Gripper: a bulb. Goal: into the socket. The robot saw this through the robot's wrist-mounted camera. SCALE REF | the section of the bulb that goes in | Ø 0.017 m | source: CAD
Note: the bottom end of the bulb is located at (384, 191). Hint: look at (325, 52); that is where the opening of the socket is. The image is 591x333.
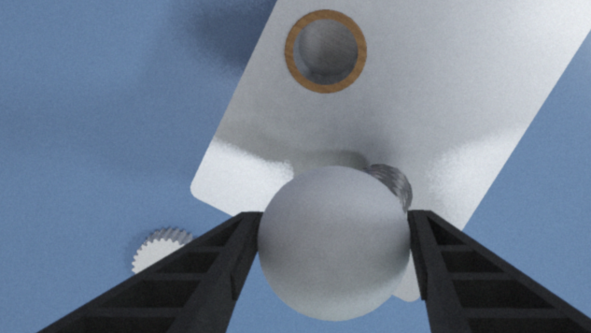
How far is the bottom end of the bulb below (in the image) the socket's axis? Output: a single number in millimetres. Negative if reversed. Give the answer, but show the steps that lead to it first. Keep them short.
Leading end at (384, 191), socket at (325, 52)
Gap along the axis ≈ 11.4 mm
Pushed straight in, it lands at (382, 178)
Its miss has a component of 124.8 px toward the bottom of the picture
Scale that way ≈ 3.46 px/mm
Offset = 124.8 / 3.46 = 36.1 mm
So: 36.1

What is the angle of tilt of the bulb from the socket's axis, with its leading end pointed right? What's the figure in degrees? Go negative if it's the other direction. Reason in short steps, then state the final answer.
Leading end at (384, 191)
50 mm back along its center line: (310, 266)
If it were straight, that would be at (394, 274)
The difference has a component of 83.8 px left
At about 5.03 px/mm, that's 83.8 / 5.03 = 16.7 mm
Its rear end leans asin(16.7 / 50) = 20° that way, so its leading end points right
So: 20
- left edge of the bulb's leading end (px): (357, 187)
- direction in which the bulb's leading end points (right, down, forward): [0.39, -0.28, 0.88]
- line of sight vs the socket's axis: 7°
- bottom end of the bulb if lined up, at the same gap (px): (323, 57)
